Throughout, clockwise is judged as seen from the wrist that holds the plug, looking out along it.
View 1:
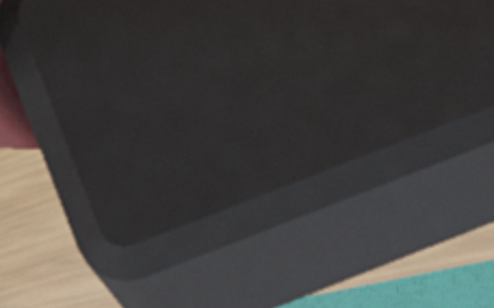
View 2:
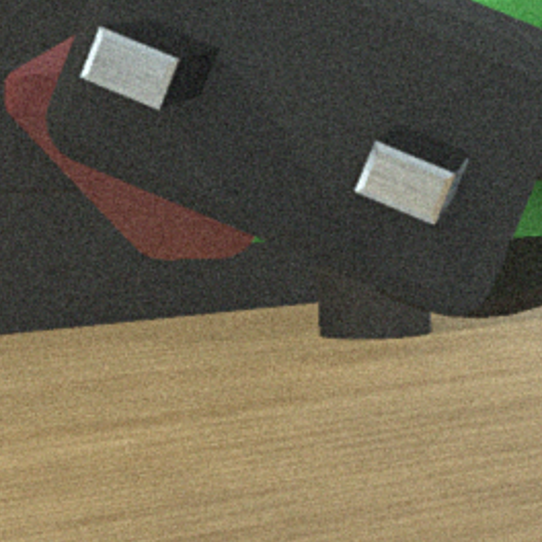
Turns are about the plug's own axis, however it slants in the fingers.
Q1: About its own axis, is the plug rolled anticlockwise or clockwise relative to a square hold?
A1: anticlockwise

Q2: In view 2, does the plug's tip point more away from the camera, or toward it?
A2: toward
